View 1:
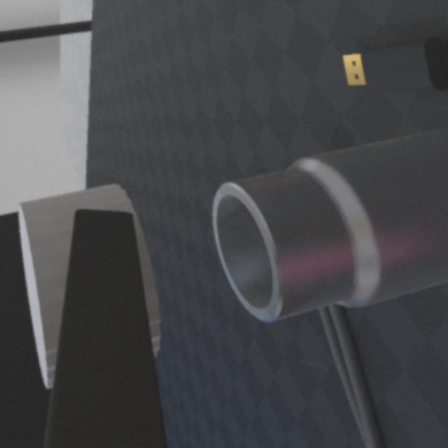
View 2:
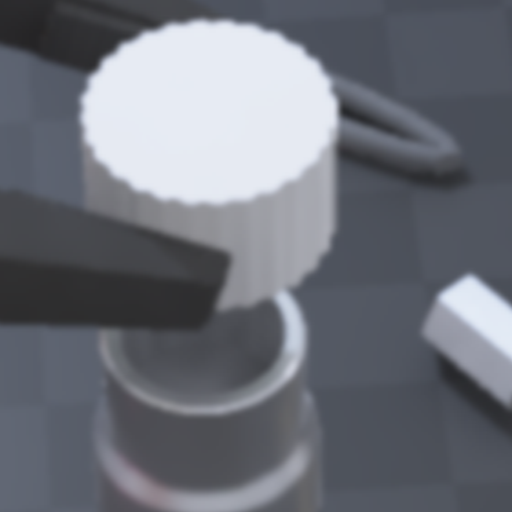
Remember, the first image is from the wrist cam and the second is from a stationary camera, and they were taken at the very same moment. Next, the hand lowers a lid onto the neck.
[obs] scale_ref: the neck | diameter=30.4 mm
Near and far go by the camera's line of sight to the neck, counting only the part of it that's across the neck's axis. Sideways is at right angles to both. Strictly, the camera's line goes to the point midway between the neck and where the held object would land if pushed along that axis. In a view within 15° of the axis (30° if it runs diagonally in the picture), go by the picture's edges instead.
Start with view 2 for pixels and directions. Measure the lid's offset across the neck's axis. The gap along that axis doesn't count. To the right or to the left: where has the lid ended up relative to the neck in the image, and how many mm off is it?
To the right, 1.6 mm

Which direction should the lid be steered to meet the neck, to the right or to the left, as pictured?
It should be steered to the left.

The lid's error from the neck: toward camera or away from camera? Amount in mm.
Toward camera, 1.8 mm.
